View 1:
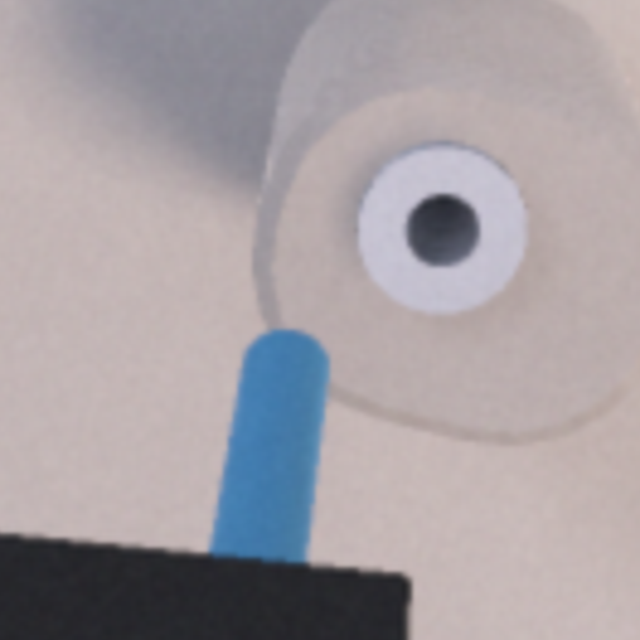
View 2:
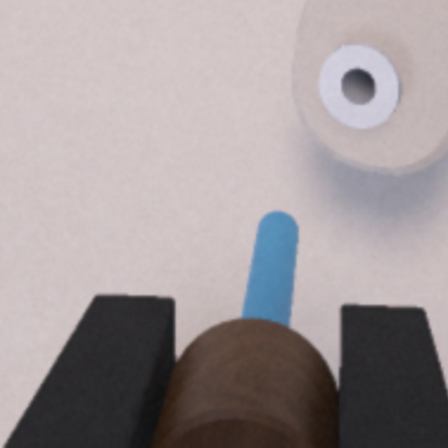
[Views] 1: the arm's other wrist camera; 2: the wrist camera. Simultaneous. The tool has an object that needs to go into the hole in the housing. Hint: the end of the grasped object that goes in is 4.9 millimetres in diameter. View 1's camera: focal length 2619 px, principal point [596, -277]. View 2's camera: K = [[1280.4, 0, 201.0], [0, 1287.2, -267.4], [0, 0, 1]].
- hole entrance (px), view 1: [442, 230]
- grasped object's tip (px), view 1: [286, 366]
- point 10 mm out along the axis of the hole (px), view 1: [445, 272]
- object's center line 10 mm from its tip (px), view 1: [269, 476]
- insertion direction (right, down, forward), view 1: [-0.08, -0.08, 0.99]
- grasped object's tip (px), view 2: [278, 231]
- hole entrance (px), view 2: [358, 86]
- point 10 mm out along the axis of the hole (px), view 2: [339, 102]
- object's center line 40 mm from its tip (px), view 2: [254, 398]
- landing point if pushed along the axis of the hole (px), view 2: [353, 154]
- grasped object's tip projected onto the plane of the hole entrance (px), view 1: [305, 205]

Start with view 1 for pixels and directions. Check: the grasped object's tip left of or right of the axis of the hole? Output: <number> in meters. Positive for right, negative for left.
-0.0094

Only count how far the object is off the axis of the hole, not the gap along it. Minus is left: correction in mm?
9.4 mm

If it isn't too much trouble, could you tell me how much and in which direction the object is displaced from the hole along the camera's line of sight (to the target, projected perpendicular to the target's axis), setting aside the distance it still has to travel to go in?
1.7 mm toward the camera

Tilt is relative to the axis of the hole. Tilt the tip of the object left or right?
Left

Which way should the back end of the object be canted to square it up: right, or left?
It should be canted right.

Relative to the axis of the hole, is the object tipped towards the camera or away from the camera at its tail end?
away

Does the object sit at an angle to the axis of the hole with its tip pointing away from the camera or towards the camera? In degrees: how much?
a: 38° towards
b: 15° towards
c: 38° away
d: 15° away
b

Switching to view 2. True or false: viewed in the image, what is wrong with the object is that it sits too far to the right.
False
